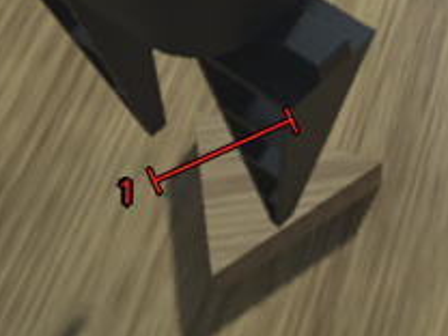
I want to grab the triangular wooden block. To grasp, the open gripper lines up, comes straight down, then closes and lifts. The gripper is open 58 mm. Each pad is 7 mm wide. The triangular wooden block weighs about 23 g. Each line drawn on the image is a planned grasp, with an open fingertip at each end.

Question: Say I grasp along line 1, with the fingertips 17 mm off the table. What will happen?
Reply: The fingers miss it, and close on air.
